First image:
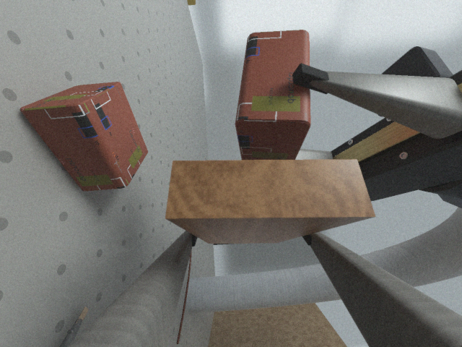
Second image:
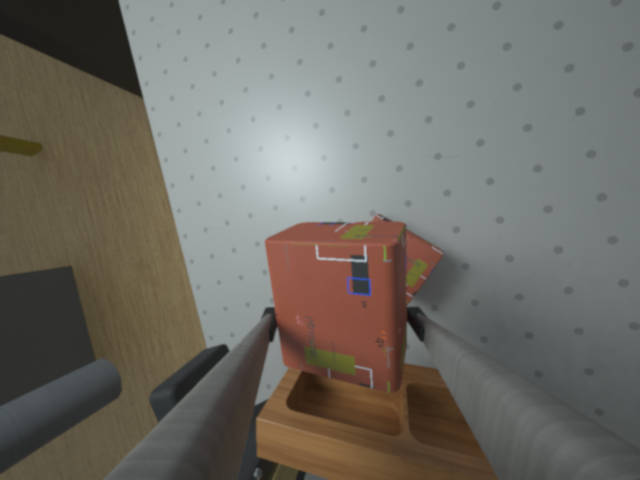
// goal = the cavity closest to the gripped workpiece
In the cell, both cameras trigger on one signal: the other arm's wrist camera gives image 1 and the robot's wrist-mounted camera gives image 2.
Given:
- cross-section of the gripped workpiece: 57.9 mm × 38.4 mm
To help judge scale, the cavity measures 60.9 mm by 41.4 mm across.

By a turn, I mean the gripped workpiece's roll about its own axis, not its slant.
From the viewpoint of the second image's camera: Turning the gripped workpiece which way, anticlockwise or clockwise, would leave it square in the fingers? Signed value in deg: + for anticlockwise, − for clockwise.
24

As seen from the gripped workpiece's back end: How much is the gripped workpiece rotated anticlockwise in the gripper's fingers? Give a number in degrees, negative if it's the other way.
-24
